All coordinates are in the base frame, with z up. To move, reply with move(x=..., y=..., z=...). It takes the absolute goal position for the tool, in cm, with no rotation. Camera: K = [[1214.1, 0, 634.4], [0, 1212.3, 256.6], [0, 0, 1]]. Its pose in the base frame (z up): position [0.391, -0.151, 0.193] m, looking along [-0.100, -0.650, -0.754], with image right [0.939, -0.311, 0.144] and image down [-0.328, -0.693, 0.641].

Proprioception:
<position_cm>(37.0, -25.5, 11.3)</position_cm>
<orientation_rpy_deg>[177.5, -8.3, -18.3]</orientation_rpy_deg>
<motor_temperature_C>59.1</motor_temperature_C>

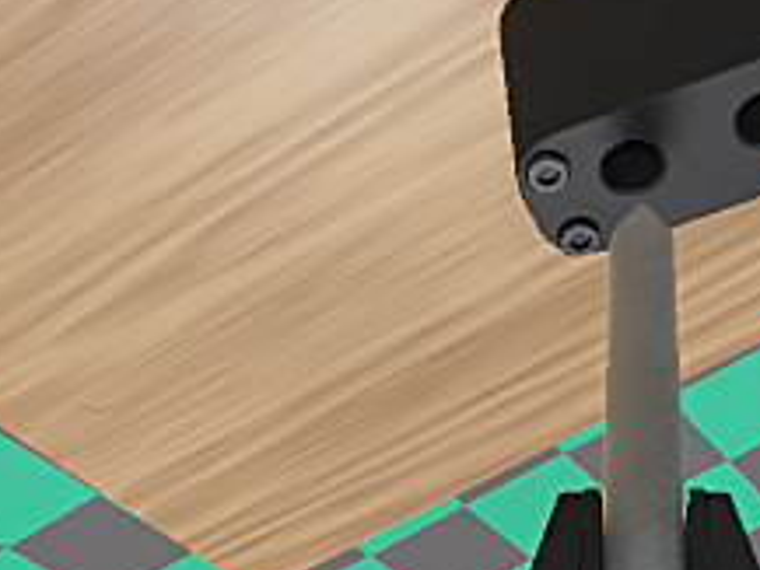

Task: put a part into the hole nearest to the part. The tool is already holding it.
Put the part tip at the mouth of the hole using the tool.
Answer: move(x=37.0, y=-25.4, z=10.4)
